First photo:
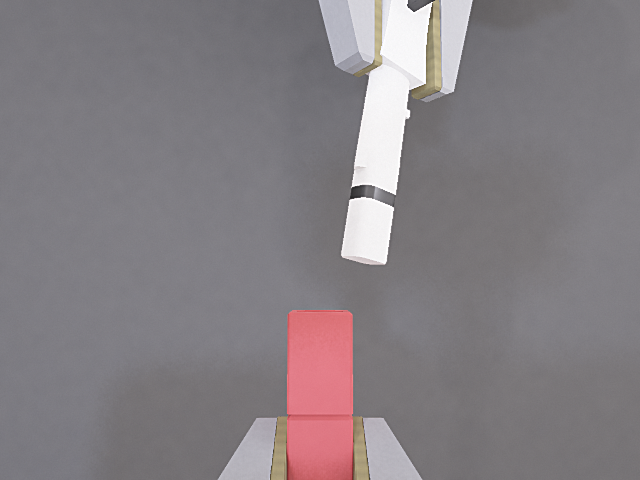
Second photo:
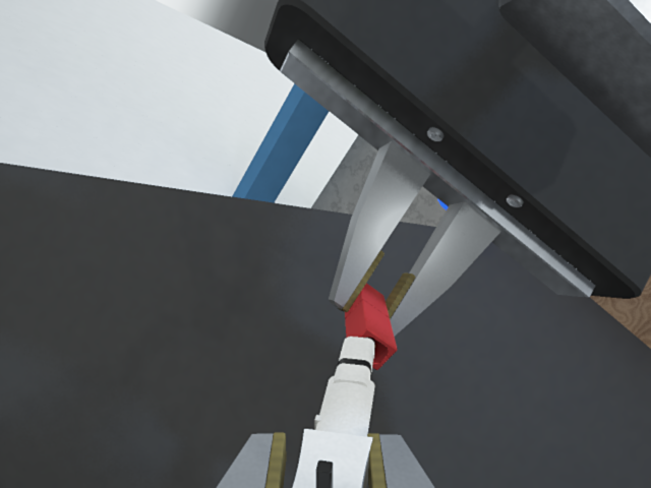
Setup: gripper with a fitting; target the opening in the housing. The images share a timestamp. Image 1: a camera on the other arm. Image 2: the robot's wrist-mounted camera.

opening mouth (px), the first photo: [319, 311]
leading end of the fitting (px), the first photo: [363, 260]
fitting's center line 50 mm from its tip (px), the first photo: [400, 9]
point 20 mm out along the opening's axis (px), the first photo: [319, 201]
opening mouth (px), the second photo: [372, 350]
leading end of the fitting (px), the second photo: [359, 346]
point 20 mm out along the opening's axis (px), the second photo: [380, 398]
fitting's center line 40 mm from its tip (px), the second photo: [334, 466]
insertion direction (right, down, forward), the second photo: [0.01, -0.35, 0.94]
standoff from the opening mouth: 9 mm
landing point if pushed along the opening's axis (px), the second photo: [357, 328]
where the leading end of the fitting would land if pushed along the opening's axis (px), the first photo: [363, 311]
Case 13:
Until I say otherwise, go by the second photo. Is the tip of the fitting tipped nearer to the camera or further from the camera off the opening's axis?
further
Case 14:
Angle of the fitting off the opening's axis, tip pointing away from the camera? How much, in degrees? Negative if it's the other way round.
+4
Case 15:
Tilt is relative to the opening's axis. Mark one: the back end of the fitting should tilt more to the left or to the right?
right
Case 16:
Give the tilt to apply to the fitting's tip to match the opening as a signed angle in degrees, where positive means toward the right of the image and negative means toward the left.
-9°
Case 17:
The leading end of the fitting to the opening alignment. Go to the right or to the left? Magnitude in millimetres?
right, 3 mm
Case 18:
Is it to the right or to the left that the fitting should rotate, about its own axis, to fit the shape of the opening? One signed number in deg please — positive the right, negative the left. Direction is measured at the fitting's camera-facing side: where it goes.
+37
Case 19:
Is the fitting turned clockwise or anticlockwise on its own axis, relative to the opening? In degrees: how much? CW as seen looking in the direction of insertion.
anticlockwise, 37 degrees
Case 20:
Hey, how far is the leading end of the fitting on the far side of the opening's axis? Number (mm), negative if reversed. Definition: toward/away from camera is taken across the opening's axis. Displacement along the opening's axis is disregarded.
-7
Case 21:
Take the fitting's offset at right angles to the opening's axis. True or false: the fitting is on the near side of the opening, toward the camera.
True
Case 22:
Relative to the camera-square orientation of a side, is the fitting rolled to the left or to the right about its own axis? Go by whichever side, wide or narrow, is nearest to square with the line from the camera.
left
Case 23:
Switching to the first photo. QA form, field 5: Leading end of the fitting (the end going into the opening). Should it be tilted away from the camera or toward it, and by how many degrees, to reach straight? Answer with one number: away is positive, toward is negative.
4°
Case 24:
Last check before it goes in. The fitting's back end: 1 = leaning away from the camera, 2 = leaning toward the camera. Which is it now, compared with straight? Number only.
1
